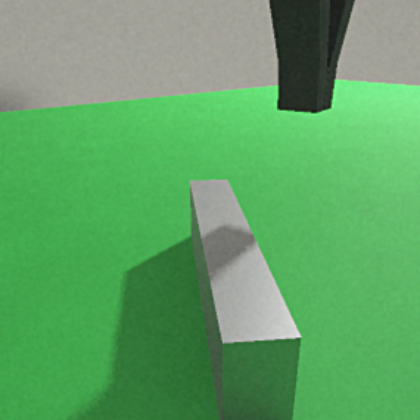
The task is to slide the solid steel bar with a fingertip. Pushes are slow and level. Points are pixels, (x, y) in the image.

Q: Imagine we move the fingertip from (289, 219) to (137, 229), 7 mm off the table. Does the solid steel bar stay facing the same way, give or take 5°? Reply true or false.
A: false
